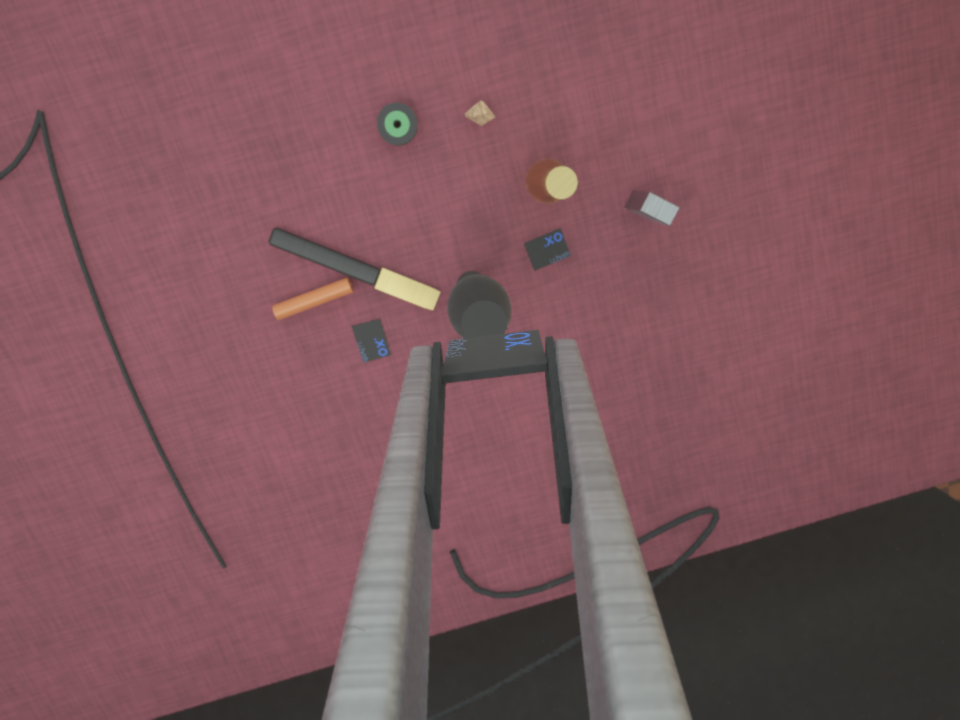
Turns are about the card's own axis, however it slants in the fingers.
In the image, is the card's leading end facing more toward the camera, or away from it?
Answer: away
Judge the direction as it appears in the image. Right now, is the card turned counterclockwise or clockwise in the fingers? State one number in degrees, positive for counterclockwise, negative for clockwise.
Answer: 4
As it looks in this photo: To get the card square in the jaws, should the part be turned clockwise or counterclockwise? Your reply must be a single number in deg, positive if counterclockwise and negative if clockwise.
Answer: -4
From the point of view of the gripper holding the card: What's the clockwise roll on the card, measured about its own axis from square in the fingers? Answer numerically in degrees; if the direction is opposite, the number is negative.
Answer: -4
